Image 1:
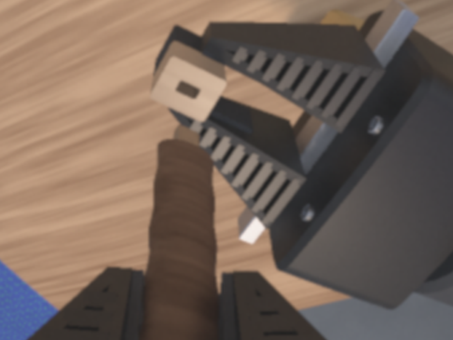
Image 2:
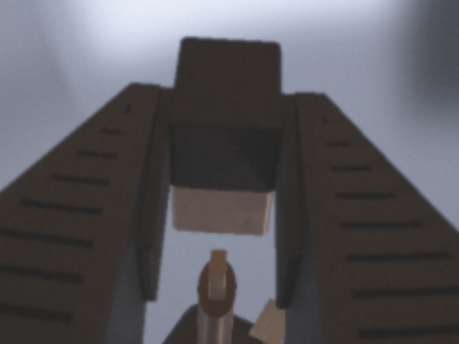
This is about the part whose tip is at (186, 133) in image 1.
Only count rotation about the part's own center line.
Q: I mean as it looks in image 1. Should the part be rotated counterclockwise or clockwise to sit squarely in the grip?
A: Counterclockwise

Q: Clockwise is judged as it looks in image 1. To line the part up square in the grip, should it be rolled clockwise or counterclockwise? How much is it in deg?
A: 26° counterclockwise

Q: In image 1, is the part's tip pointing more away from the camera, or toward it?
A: Away

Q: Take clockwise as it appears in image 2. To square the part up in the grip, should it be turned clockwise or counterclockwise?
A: Clockwise
